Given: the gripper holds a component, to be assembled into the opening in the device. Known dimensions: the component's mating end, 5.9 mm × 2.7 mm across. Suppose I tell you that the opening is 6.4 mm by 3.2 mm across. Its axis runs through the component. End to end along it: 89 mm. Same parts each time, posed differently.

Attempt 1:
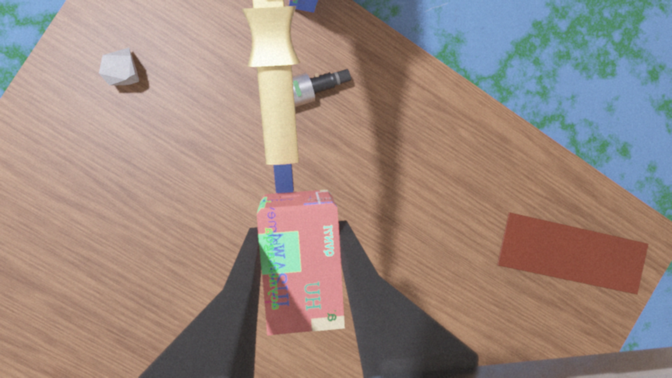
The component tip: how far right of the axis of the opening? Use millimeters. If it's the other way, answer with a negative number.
-1

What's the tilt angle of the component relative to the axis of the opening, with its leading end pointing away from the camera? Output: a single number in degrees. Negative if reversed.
9

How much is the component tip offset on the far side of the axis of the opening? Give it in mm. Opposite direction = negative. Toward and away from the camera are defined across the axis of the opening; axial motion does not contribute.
6

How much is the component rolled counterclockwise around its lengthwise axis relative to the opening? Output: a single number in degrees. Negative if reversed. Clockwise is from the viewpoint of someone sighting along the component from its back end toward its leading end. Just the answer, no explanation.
-4

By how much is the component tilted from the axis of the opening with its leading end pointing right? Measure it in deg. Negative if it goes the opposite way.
0
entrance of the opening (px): (289, 196)

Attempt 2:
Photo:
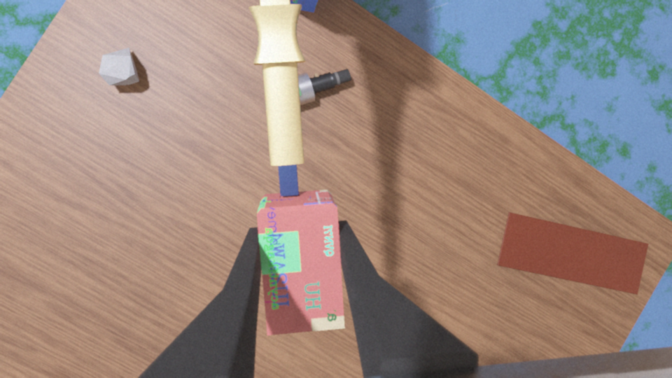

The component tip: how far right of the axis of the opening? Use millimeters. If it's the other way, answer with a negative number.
0

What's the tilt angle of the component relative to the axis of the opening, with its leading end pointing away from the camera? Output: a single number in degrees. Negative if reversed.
0

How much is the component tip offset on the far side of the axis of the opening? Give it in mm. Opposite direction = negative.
0

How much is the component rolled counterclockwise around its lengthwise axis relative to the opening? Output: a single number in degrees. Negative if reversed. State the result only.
0

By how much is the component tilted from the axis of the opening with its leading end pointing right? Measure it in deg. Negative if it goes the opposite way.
0
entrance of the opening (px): (289, 196)

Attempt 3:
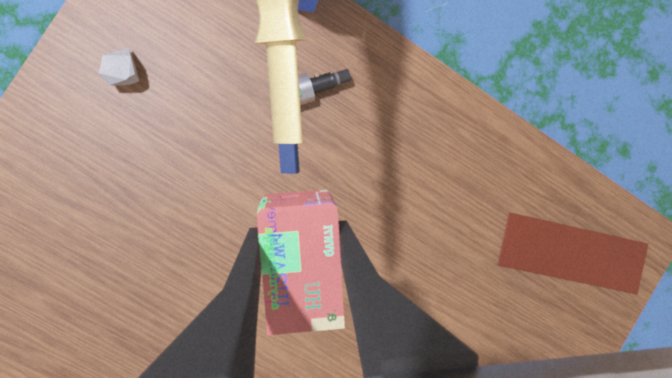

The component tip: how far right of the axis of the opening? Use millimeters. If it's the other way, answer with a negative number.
1

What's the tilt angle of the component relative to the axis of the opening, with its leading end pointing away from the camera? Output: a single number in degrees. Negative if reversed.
2

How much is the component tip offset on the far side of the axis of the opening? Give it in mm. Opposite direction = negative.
3

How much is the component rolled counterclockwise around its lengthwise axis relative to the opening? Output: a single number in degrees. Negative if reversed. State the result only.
-31

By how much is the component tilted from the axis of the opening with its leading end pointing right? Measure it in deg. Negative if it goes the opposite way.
0
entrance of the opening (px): (289, 196)

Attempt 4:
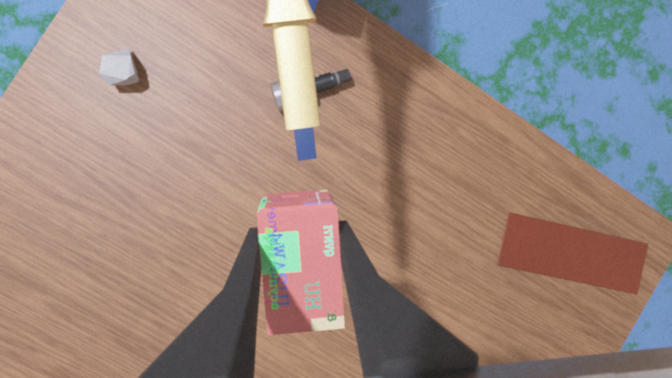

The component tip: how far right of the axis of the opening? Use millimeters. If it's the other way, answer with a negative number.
6

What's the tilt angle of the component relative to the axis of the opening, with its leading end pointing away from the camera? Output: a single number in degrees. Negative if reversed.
0

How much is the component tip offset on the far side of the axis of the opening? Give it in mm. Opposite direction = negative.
-3

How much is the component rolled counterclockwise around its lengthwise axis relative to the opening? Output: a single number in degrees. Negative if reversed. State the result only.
1

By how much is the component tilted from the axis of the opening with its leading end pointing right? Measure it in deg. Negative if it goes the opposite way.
3
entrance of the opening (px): (289, 196)

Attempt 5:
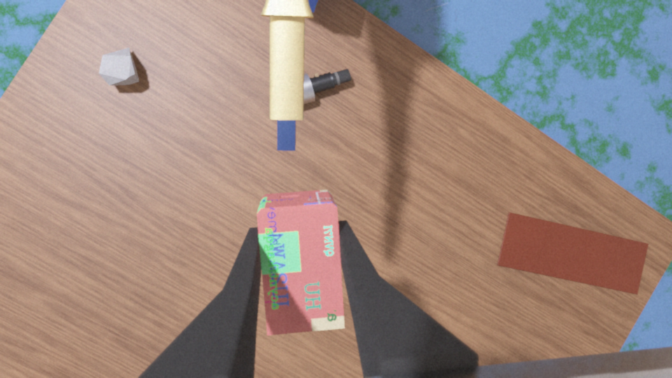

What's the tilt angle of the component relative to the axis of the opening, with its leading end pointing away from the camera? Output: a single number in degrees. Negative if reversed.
5

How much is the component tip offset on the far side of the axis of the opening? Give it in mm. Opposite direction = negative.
4

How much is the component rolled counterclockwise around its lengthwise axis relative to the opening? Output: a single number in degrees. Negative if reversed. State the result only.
0

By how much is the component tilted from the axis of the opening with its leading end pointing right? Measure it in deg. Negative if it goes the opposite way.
-5
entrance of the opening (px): (289, 196)

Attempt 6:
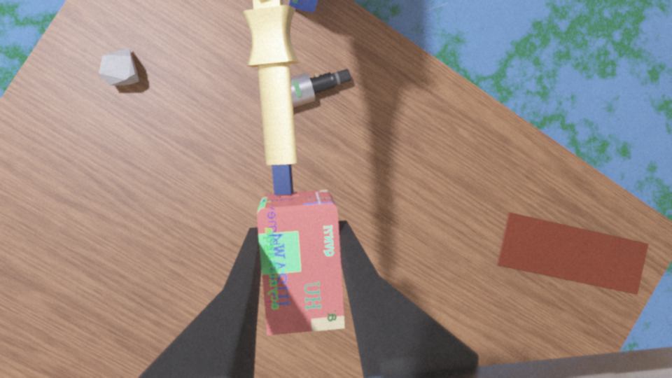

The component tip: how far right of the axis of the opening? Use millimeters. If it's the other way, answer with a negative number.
-2

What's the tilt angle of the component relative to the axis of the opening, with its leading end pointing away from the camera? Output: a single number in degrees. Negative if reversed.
-2

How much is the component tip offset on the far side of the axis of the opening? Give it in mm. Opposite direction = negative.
2

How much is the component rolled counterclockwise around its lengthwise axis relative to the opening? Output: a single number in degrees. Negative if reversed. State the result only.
-21

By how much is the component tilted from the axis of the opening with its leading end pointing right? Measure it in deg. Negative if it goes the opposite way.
0
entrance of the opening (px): (289, 196)

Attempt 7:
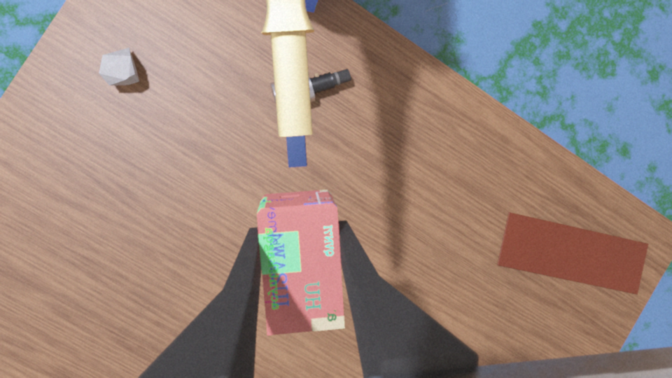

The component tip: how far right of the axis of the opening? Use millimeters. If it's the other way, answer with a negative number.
3

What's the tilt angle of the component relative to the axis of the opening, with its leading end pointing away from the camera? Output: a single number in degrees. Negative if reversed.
0

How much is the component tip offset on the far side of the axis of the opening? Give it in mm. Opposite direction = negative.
0

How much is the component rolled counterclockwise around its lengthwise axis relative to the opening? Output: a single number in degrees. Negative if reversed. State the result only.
-3

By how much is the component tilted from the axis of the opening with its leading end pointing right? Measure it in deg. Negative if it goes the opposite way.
0
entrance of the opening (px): (289, 196)

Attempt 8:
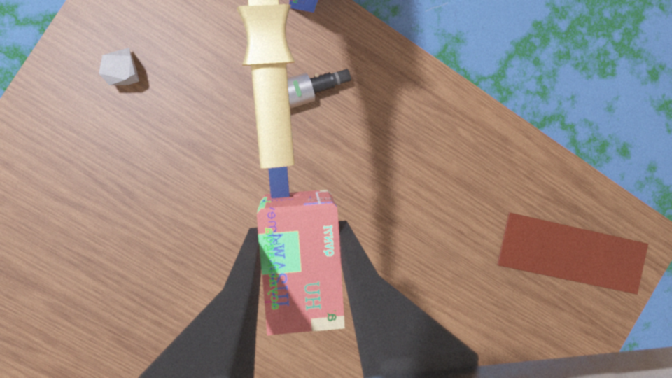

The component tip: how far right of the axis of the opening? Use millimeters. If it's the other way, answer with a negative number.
-3

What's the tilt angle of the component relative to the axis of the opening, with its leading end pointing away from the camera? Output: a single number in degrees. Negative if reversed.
1

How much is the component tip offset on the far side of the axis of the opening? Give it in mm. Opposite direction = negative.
-1

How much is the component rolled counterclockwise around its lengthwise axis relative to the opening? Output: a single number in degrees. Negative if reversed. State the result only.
6

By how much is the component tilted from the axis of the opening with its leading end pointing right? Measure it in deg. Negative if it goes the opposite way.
0
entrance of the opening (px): (289, 196)
